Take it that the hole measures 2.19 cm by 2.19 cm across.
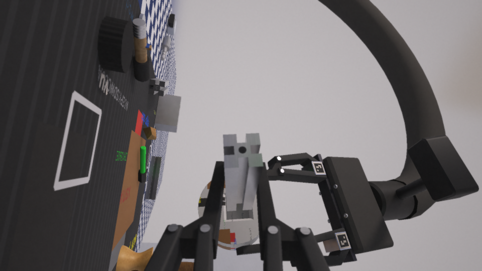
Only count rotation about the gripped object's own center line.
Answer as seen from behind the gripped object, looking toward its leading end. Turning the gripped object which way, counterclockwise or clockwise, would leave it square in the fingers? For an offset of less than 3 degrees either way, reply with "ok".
Clockwise
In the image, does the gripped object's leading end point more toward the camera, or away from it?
Away
